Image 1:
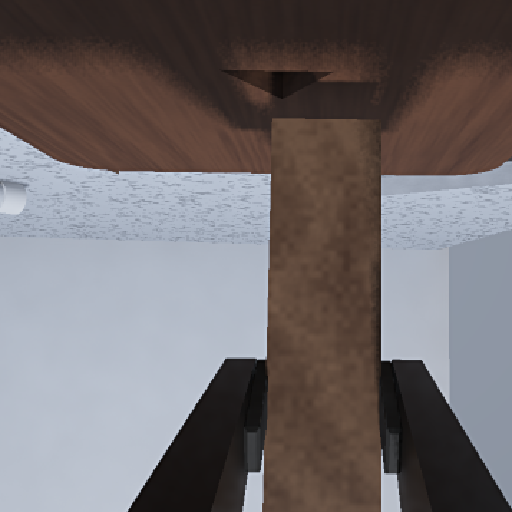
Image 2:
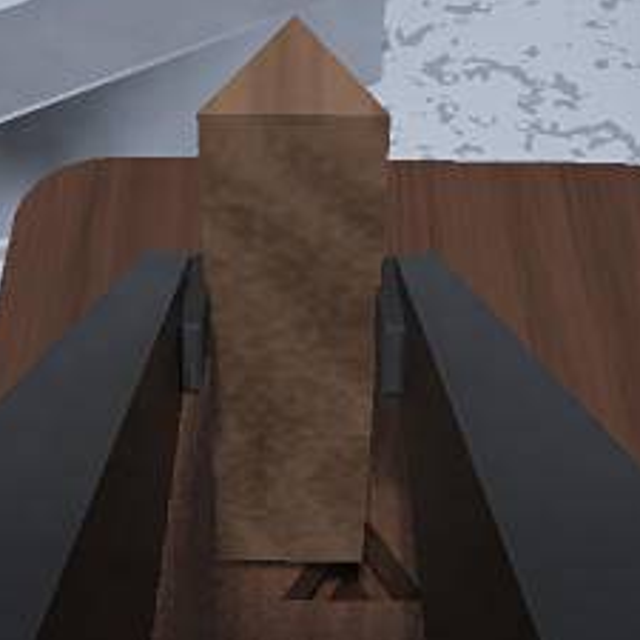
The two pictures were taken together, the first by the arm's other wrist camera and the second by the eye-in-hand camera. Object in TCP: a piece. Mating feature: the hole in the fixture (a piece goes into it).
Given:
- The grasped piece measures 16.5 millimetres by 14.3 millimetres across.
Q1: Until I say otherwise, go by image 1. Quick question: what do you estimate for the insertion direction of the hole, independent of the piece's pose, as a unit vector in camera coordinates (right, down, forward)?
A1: [0.01, -0.99, 0.12]
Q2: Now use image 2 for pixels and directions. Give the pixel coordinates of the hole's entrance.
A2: (354, 565)
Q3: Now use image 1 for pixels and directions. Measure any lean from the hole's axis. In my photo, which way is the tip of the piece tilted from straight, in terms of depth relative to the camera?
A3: Away from the camera
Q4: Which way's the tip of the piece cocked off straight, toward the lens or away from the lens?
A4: Away
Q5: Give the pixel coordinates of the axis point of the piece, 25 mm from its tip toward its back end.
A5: (324, 287)
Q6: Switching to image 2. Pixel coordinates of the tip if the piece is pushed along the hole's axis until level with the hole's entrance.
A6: (290, 564)
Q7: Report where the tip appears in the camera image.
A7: (290, 525)
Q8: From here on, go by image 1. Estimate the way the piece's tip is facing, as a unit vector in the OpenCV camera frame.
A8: [0.01, -0.99, 0.17]
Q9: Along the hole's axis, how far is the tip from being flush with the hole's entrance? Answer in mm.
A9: 7.5 mm
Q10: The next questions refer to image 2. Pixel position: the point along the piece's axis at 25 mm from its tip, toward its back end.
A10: (291, 386)
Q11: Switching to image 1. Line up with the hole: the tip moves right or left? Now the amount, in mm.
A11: 7.7 mm left
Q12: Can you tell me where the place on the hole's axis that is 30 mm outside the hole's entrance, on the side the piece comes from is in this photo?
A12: (274, 270)
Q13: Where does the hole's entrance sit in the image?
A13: (278, 81)
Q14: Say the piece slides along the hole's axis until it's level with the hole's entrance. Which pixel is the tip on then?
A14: (327, 81)
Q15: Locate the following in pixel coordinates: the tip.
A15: (326, 128)
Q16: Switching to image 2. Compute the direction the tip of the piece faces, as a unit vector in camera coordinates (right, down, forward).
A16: [0.00, 0.73, 0.68]
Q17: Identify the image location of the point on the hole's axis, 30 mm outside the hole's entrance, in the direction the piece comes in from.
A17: (364, 395)
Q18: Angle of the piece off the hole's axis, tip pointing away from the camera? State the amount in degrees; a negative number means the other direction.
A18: 2.5
